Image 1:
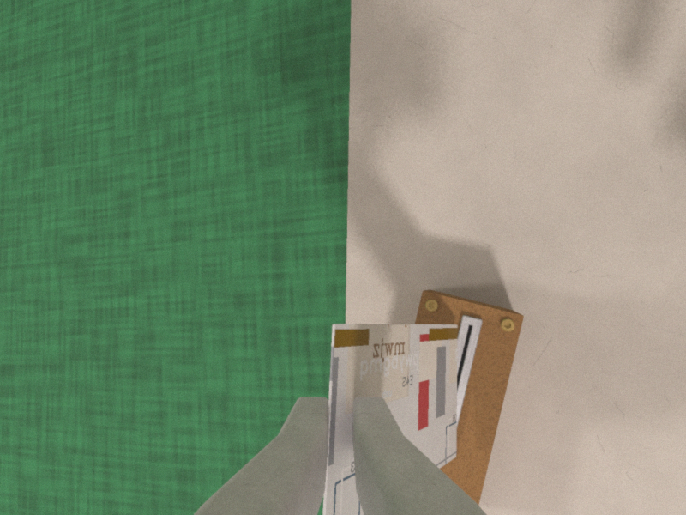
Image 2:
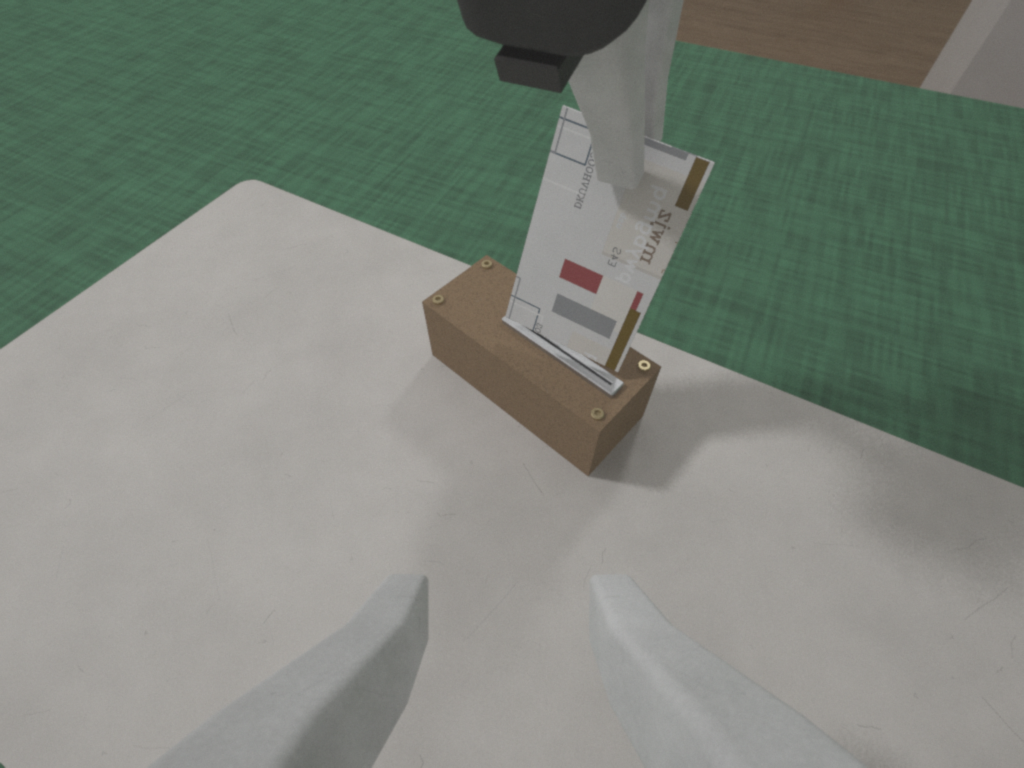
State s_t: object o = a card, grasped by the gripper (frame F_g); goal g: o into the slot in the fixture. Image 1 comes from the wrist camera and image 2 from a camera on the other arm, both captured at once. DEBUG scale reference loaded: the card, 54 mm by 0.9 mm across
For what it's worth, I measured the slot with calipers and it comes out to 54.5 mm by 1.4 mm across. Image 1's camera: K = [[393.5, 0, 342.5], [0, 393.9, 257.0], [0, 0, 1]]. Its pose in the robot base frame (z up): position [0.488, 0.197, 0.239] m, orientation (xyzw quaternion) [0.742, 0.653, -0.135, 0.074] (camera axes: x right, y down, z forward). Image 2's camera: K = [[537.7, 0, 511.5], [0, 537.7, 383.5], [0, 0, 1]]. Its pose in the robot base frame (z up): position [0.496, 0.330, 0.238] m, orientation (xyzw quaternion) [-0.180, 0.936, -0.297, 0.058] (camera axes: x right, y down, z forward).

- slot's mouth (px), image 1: (456, 386)
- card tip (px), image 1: (456, 389)
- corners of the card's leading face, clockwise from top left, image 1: (455, 327), (457, 328), (456, 453), (454, 452)
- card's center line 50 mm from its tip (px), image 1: (398, 408)
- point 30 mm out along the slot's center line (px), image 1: (454, 407)
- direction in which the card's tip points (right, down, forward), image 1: [0.60, 0.14, 0.79]
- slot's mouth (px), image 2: (560, 348)
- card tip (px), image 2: (560, 343)
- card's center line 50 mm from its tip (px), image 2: (599, 234)
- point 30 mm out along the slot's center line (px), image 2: (565, 299)
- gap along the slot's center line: 3.5 mm
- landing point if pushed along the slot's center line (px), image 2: (559, 348)
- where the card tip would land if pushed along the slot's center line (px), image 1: (456, 387)
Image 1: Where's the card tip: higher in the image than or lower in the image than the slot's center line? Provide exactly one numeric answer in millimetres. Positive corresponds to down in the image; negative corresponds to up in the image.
0.2
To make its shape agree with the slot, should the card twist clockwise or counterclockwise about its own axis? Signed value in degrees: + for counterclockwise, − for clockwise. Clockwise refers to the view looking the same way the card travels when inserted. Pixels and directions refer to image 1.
-13
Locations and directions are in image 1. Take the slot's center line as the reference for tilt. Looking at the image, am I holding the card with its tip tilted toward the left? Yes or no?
No
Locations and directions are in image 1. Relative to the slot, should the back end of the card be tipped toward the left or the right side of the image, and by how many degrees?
Toward the right side, 20 degrees
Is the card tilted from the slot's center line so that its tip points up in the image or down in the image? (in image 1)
down
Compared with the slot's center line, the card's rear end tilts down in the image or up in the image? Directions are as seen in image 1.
up
